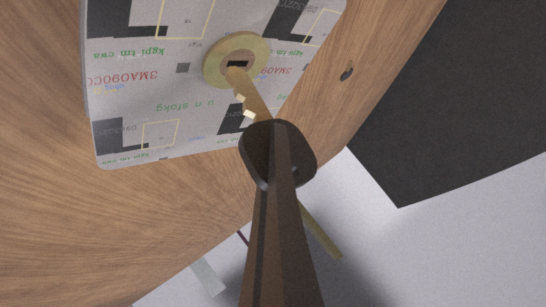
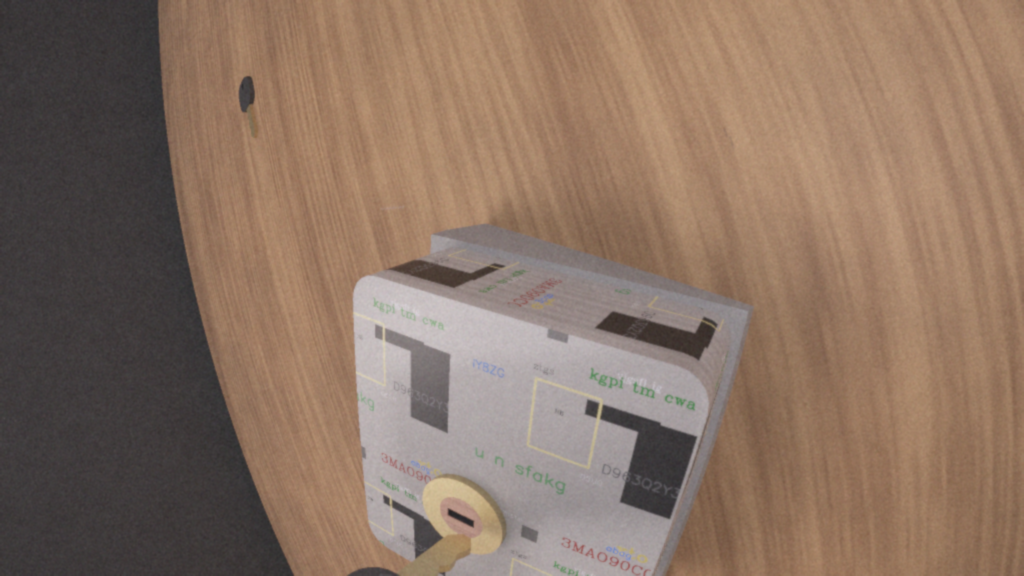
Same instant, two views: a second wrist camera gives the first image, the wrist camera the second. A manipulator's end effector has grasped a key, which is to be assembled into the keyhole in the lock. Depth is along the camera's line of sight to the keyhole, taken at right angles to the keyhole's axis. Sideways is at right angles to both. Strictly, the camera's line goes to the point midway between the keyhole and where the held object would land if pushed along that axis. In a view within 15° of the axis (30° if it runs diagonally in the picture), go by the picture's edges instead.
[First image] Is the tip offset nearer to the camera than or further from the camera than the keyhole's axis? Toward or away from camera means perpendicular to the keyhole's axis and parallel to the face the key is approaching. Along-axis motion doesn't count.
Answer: Nearer
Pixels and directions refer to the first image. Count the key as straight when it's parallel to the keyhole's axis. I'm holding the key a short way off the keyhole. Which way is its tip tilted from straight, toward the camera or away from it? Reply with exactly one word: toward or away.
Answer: toward
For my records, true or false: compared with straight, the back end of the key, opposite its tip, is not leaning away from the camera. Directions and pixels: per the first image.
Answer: False
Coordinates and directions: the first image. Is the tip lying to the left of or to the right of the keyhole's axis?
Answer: Left
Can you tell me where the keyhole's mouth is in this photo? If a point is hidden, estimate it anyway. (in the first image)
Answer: (237, 63)
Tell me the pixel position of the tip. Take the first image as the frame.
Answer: (231, 68)
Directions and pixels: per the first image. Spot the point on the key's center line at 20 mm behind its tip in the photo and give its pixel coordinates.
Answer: (257, 114)
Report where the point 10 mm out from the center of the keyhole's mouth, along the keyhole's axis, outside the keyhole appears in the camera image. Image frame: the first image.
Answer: (248, 81)
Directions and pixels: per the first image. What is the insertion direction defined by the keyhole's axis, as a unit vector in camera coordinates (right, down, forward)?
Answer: [-0.45, -0.81, 0.37]
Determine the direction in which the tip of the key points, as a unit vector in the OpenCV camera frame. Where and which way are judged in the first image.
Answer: [-0.46, -0.85, 0.27]
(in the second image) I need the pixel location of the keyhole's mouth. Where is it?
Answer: (460, 517)
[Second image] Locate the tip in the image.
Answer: (466, 539)
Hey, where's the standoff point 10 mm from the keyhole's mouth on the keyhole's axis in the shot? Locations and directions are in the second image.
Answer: (439, 538)
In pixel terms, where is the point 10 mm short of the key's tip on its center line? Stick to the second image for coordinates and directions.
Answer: (443, 558)
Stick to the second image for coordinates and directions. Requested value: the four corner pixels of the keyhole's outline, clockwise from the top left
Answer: (447, 507), (474, 520), (473, 528), (447, 515)
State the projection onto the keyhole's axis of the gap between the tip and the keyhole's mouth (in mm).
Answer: 4.7 mm
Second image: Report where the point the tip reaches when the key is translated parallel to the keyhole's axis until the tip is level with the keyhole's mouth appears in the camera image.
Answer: (476, 529)
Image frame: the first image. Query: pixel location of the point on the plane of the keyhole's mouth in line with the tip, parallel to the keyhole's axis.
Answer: (226, 60)
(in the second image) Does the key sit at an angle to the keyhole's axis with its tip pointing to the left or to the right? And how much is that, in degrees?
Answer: Right, 5.9 degrees
